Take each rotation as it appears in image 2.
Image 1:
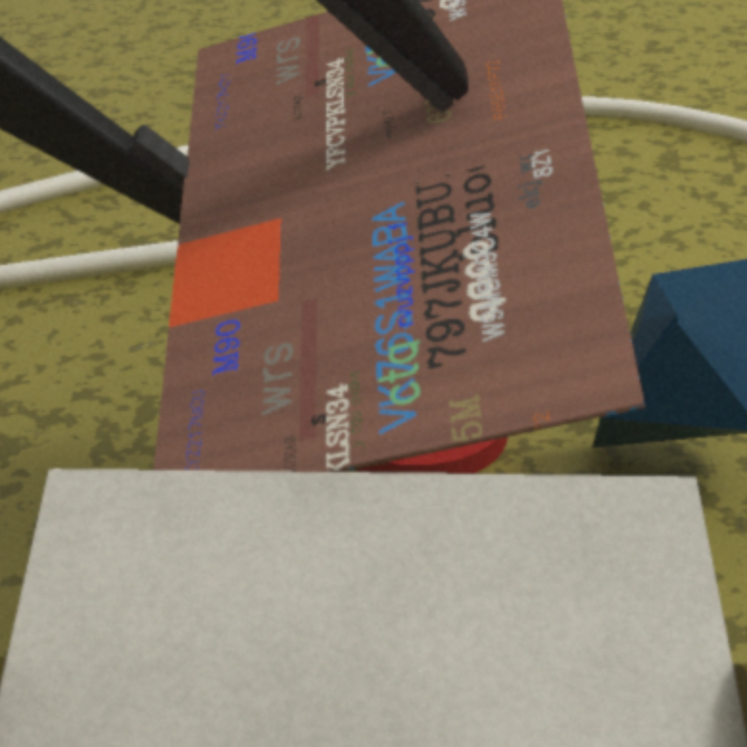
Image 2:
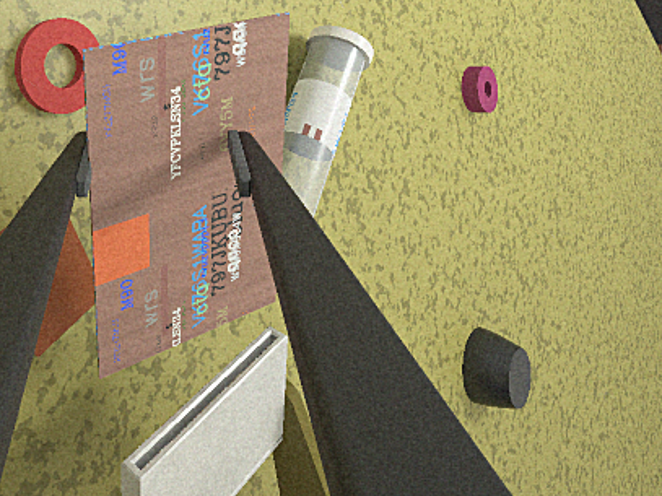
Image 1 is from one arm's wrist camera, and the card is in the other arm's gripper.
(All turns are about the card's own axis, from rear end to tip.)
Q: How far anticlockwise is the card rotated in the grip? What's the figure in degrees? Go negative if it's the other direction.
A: 28
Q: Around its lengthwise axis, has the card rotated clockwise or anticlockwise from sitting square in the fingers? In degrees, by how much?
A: 28° anticlockwise
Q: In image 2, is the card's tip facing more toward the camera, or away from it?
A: away
